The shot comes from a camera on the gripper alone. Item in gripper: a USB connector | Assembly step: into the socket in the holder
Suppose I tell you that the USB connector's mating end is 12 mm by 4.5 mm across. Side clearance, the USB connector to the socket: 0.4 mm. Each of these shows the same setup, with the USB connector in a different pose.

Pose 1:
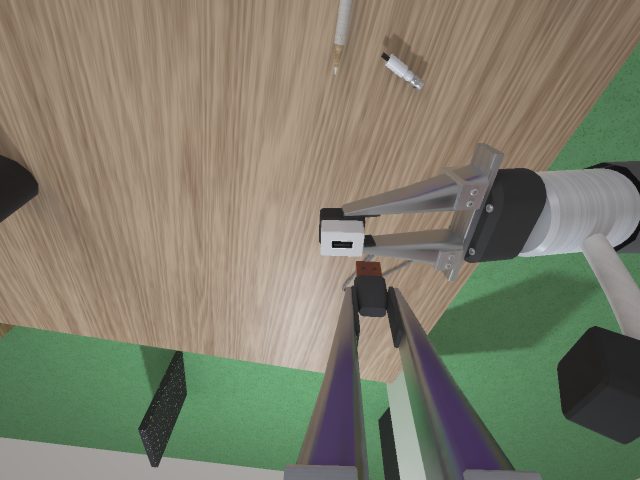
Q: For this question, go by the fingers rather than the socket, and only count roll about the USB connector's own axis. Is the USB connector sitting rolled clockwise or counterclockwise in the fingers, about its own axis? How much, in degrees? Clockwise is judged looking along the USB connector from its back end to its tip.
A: 0 degrees
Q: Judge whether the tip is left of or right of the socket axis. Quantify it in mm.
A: right, 13 mm
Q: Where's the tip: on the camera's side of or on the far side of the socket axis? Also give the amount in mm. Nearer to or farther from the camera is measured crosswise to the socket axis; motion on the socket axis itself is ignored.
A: camera's side, 8 mm
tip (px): (367, 264)
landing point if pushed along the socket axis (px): (362, 231)
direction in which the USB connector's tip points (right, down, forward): [0.06, -0.57, 0.82]
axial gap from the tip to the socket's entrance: 29 mm

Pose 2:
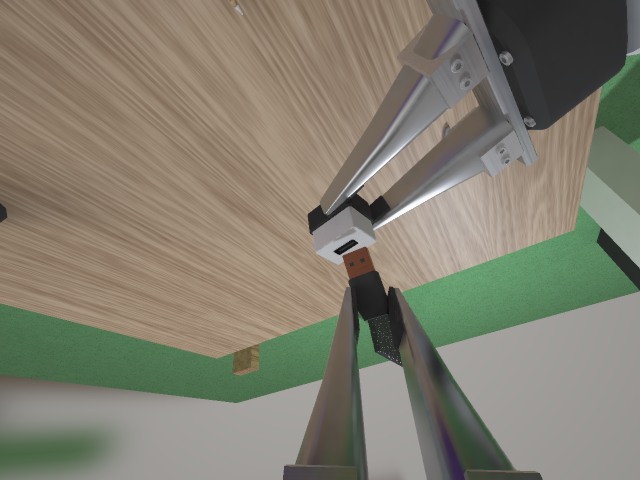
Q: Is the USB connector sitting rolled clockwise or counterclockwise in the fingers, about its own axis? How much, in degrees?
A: counterclockwise, 25 degrees
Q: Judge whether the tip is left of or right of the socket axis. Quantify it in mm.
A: right, 4 mm
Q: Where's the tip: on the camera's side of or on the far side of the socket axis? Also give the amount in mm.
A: camera's side, 3 mm
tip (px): (354, 251)
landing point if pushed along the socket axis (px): (352, 242)
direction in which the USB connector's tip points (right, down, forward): [-0.27, -0.91, 0.33]
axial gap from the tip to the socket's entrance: 6 mm

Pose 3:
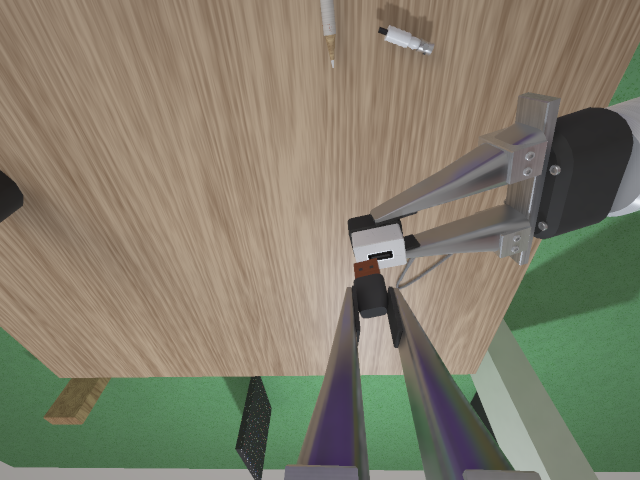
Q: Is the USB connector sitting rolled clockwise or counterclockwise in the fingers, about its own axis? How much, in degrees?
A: counterclockwise, 20 degrees
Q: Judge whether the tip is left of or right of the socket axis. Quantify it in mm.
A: left, 8 mm
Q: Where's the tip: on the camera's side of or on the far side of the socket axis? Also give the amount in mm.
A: camera's side, 3 mm
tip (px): (365, 263)
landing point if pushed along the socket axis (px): (364, 255)
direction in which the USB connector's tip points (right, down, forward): [0.02, -0.60, 0.80]
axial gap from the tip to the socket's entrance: 7 mm

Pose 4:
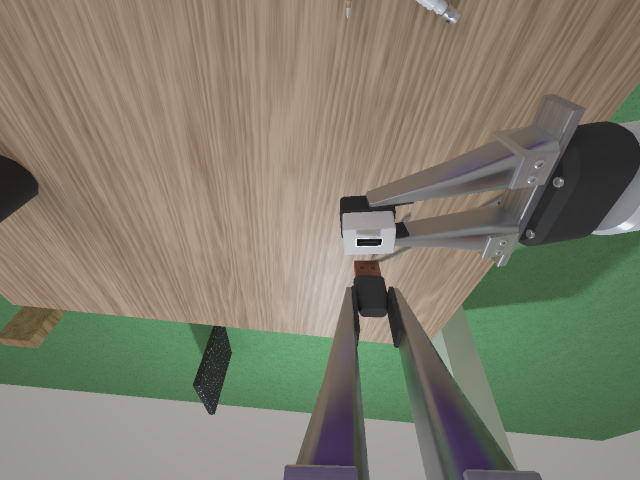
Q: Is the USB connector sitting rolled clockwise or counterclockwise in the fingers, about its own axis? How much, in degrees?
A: 0 degrees
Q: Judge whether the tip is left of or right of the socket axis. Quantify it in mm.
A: left, 2 mm
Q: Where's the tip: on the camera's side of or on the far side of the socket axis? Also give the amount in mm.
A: far side, 7 mm
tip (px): (365, 263)
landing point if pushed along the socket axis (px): (364, 251)
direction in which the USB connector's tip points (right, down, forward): [0.02, -0.60, 0.80]
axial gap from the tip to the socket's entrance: 8 mm

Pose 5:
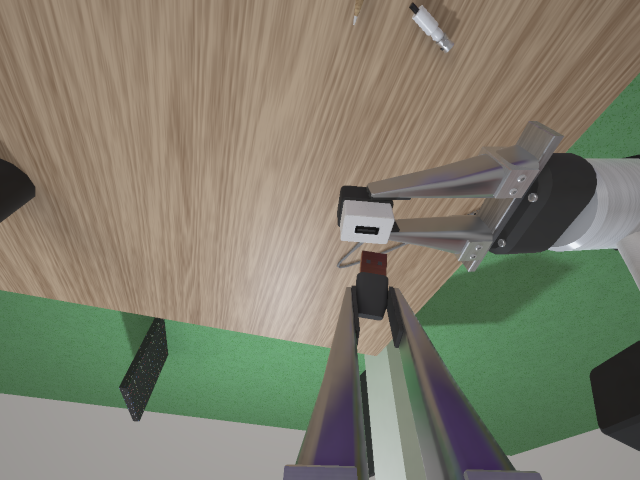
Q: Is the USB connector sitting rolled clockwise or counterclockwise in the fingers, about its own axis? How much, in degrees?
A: clockwise, 2 degrees
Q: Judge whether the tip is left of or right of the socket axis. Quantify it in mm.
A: right, 2 mm
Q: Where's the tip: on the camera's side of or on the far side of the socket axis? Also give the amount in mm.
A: far side, 1 mm
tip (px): (373, 254)
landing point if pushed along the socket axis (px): (370, 230)
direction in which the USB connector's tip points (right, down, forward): [0.15, -0.84, 0.52]
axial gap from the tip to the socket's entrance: 18 mm

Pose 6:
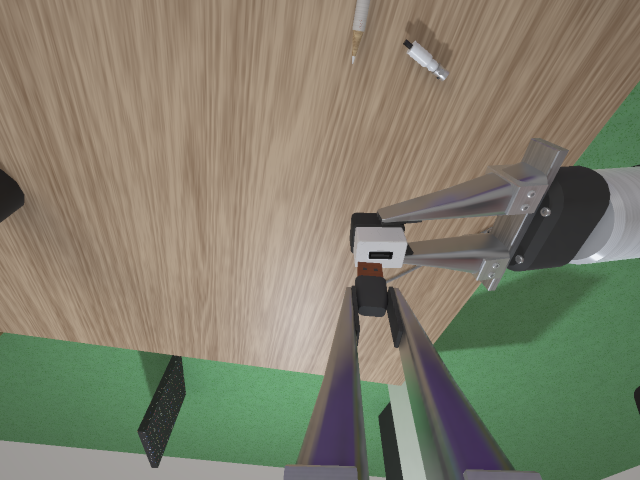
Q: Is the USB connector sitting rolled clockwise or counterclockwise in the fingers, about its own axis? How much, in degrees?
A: 0 degrees
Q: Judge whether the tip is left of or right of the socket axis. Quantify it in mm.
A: left, 7 mm
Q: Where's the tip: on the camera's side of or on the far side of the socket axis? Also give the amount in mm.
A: camera's side, 2 mm
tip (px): (369, 265)
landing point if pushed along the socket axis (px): (367, 254)
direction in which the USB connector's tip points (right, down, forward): [0.10, -0.54, 0.83]
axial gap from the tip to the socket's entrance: 9 mm

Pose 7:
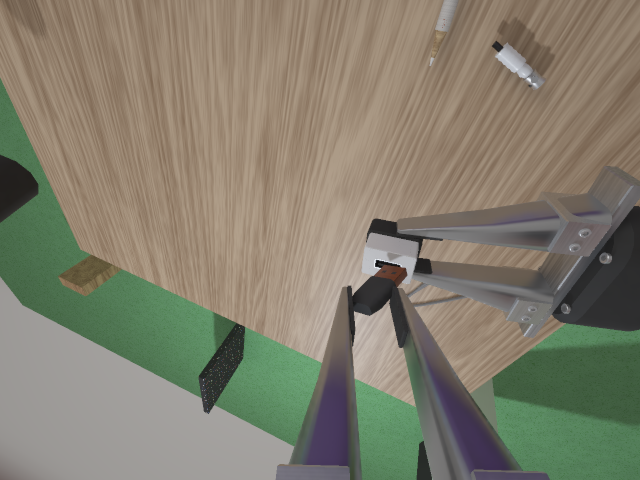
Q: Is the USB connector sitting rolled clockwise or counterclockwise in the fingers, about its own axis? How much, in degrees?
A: counterclockwise, 23 degrees
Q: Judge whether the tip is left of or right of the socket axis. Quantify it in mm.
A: right, 4 mm
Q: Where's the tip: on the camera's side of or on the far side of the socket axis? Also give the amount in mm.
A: camera's side, 3 mm
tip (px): (395, 269)
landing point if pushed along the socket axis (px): (397, 264)
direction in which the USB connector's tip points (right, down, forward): [0.65, -0.46, 0.61]
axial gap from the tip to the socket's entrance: 5 mm

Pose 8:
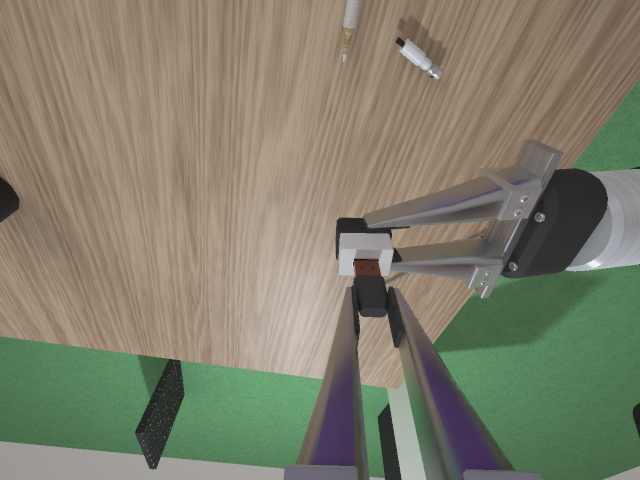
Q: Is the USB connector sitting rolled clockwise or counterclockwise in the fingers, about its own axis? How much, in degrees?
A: 0 degrees
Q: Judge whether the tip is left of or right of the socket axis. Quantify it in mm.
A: 0 mm
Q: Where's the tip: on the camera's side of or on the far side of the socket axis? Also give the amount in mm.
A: 0 mm
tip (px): (365, 263)
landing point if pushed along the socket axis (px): (365, 263)
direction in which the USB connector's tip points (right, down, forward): [0.02, -0.60, 0.80]
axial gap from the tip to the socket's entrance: 0 mm
